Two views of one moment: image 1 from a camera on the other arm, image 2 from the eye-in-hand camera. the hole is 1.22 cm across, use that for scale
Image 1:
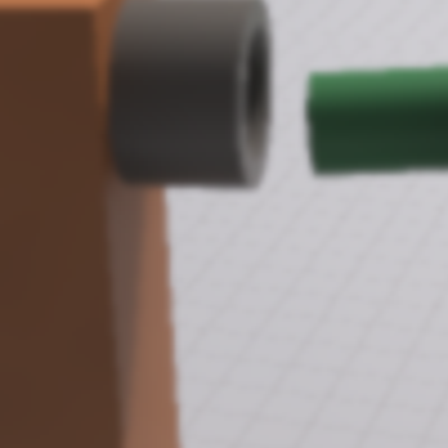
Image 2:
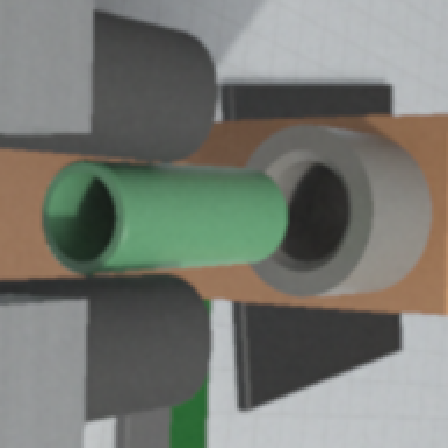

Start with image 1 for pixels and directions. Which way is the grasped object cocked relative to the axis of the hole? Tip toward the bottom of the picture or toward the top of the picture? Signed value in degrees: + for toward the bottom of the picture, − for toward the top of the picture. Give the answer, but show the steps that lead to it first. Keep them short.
Tip at [313, 124]
10 mm back along its center line: [409, 120]
If it were straight, that would be at [409, 127]
The difference has a component of 7.1 px toward the top of the picture
At about 9.65 px/mm, that's 7.1 / 9.65 = 0.7 mm
Its rear end leans asin(0.7 / 10) = 4° that way, so its tip points toward the bottom of the picture
Answer: 4

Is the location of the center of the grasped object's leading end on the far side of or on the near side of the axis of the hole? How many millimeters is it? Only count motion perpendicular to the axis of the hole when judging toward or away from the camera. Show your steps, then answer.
Image 1: tip at [313, 124], hole at [257, 92]
Image 2: tip at [247, 215], hole at [301, 210]
Let g be the gap along the axis, d the offset away from image 1's camera, and s the offset downward in image 1
s ≈ 3.1 mm
In image 1 it looks 6.0 mm out along the axis: 0.98 g + 0.18 d = 6.0
In image 2 it looks 0.8 mm across the axis (down is positive): 0.95 d - 0.32 s = 0.8
Solving: g = 5.8 mm, d = 1.9 mm
Answer: far side, 1.9 mm
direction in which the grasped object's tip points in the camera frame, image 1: [-0.98, 0.05, 0.17]
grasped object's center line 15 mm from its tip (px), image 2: [163, 216]
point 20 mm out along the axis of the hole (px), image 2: [186, 206]
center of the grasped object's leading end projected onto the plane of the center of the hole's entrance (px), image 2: [277, 216]
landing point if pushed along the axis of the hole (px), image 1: [259, 122]
